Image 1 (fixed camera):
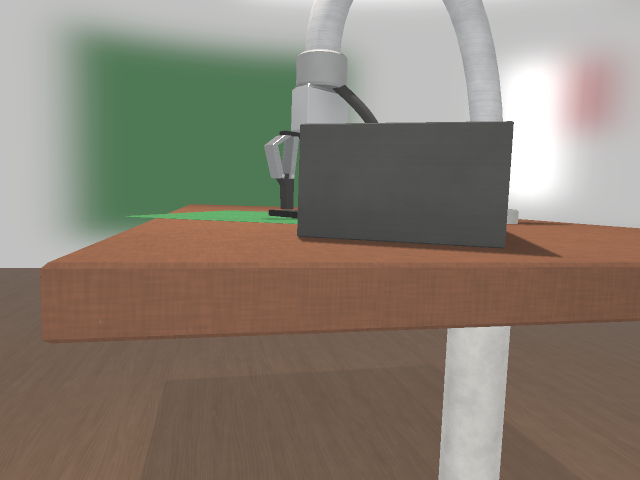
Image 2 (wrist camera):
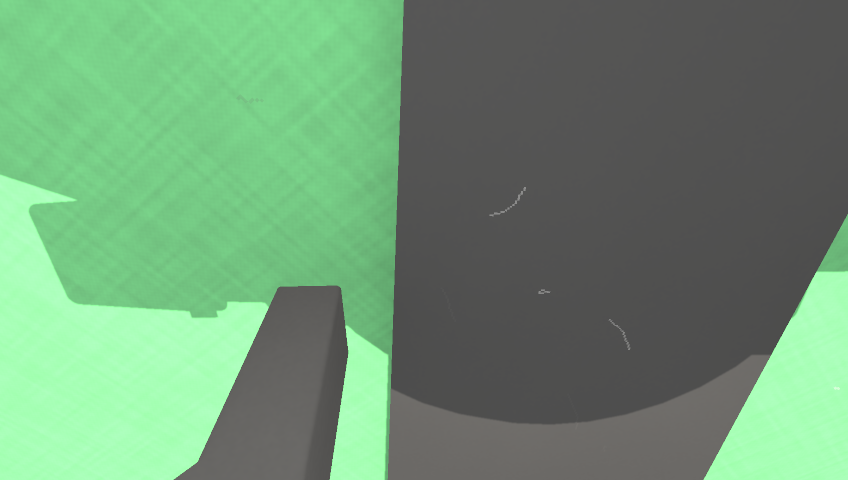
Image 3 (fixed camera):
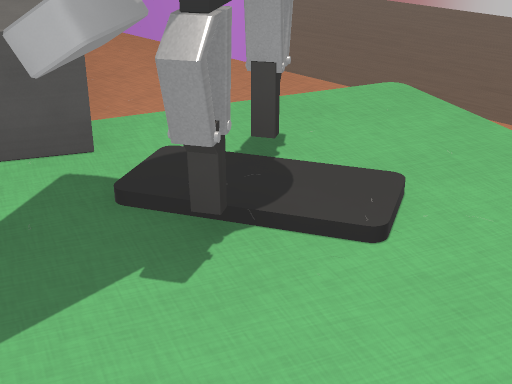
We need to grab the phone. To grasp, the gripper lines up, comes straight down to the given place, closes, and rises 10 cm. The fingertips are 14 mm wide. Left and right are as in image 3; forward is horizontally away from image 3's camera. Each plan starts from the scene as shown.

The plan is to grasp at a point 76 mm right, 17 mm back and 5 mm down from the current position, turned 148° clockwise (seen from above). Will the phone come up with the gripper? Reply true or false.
false

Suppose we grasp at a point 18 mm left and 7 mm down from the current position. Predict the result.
It's held firmly, and lifts cleanly.

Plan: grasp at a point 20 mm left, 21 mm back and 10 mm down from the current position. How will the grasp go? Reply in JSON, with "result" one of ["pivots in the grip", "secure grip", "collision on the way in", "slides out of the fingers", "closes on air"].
{"result": "collision on the way in"}

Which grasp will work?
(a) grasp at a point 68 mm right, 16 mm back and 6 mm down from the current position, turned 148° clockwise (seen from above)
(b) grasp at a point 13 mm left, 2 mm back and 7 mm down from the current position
(b)

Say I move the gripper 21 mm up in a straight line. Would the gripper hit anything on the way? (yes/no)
no

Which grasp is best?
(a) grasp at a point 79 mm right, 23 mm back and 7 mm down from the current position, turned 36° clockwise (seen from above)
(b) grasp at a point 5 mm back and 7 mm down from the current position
(b)

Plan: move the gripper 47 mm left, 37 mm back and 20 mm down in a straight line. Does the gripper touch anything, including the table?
Yes.

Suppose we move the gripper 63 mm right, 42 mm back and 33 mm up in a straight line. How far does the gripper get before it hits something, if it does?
All the way
